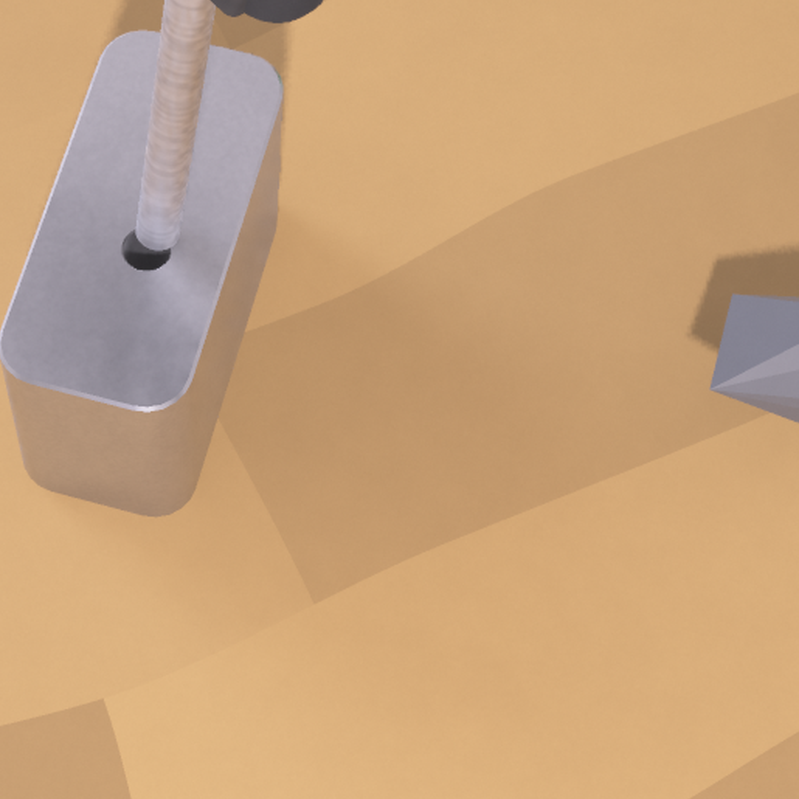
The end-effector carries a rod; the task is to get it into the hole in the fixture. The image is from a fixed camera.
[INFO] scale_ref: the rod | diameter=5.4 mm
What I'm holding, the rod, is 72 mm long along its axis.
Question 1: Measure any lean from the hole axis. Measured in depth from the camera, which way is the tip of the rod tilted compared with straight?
Toward the camera
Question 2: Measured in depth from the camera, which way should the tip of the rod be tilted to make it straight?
Away from the camera
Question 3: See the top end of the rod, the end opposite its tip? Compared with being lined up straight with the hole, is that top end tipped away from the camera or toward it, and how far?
Away from the camera, 5 degrees.
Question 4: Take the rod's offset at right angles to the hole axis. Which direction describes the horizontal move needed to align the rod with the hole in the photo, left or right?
Left
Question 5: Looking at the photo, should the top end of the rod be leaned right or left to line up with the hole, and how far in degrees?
Left, 7°
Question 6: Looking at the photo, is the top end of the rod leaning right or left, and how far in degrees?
Right, 7°
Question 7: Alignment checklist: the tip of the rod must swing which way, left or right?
right
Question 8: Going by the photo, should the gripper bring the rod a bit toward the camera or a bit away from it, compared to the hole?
A bit toward the camera, 1.9 mm.
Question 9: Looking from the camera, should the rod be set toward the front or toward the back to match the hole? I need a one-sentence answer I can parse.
It should be set toward the front.
